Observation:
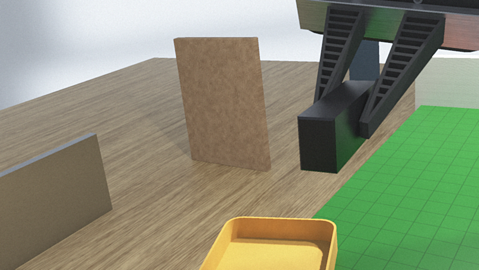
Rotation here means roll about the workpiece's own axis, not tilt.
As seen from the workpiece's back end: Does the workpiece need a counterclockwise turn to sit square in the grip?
Yes

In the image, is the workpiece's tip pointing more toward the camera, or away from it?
Toward

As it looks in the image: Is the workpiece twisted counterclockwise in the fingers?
Yes

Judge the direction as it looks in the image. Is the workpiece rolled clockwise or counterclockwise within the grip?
Counterclockwise
